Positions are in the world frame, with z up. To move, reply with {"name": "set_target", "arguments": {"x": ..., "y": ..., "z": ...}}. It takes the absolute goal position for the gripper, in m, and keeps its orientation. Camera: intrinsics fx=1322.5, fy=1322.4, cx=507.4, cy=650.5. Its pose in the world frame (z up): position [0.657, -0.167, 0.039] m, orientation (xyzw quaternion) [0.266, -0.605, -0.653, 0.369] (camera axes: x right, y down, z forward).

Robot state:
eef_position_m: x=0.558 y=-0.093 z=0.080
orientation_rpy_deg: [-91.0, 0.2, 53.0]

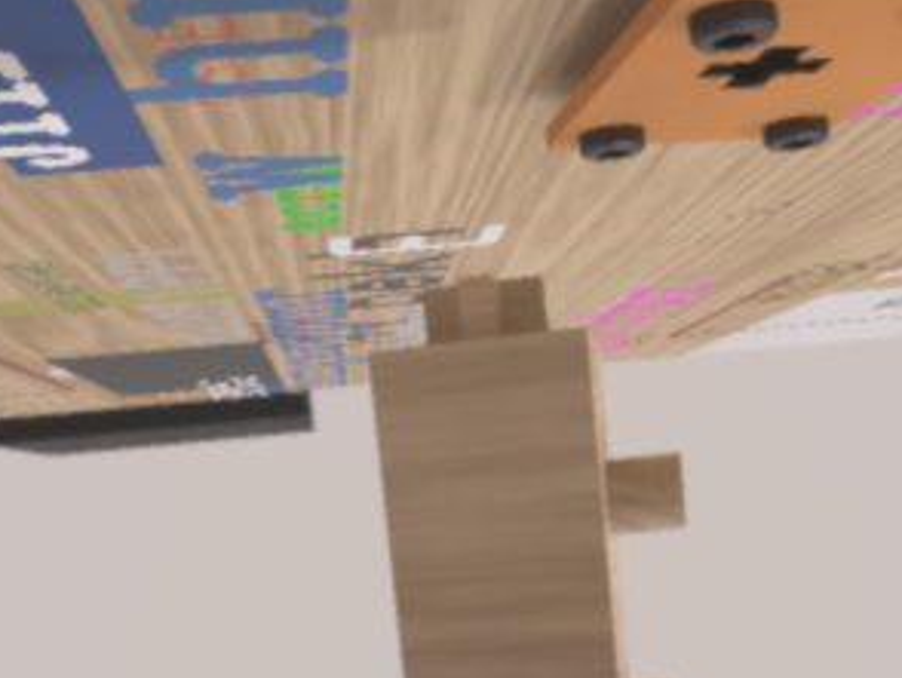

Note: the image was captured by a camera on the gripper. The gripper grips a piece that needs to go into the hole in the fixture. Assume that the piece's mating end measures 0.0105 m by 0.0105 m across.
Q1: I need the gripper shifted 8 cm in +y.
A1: {"name": "set_target", "arguments": {"x": 0.558, "y": -0.013, "z": 0.080}}
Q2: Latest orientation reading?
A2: [-91.0, 0.2, 53.0]
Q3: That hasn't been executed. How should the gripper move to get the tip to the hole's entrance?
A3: {"name": "set_target", "arguments": {"x": 0.538, "y": -0.111, "z": 0.063}}
